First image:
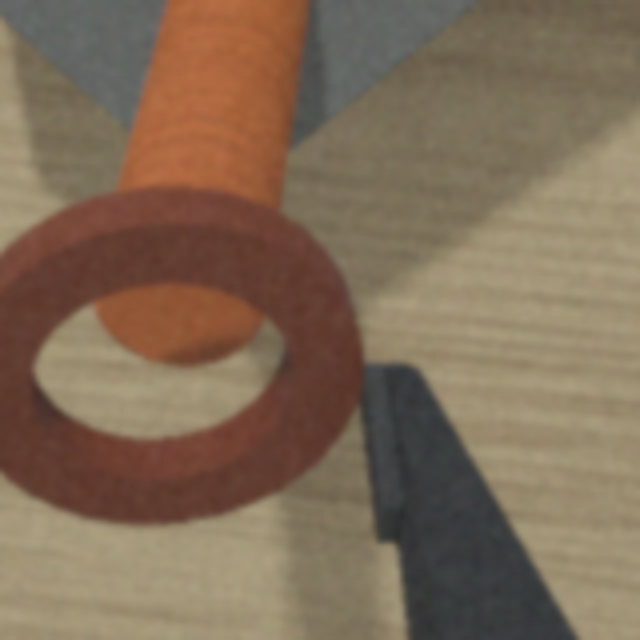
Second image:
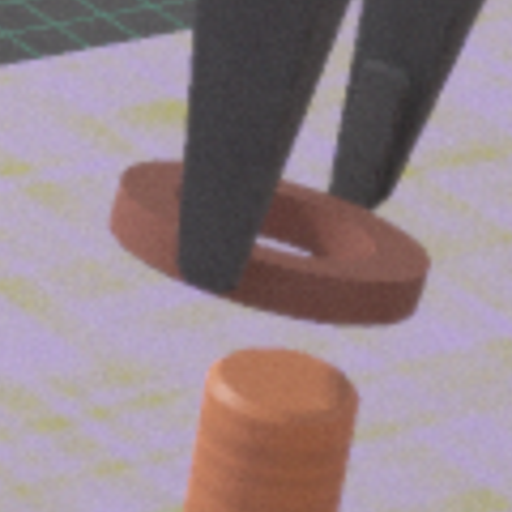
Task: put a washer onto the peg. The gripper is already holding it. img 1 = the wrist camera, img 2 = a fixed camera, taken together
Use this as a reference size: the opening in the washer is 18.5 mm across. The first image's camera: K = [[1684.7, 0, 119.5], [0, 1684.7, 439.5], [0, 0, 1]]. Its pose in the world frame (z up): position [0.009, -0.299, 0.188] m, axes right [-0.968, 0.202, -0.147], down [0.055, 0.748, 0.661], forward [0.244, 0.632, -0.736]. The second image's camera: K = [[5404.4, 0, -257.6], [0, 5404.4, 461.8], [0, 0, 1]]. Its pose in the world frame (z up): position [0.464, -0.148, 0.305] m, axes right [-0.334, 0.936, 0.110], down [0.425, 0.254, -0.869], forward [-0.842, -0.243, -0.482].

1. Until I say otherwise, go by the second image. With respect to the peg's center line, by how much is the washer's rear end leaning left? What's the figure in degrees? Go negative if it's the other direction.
-6

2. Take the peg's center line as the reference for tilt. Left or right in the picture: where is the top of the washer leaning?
Right

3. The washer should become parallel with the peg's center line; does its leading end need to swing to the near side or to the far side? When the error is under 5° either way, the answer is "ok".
Far side

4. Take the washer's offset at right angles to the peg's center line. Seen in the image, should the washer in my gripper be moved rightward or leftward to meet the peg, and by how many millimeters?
Rightward, 3.8 mm

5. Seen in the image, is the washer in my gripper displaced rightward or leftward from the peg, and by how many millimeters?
Leftward, 3.8 mm

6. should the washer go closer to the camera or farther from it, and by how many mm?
closer to the camera, 1.3 mm

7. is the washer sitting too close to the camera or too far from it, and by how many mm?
too far from the camera, 1.3 mm
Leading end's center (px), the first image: [157, 345]
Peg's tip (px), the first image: [177, 305]
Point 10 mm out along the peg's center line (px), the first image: [160, 387]
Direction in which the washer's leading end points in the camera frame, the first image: [-0.06, -0.69, 0.72]
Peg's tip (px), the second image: [284, 378]
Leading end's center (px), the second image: [261, 266]
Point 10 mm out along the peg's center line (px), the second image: [302, 280]
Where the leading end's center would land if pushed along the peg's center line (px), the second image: [244, 365]
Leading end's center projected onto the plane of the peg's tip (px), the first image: [175, 264]
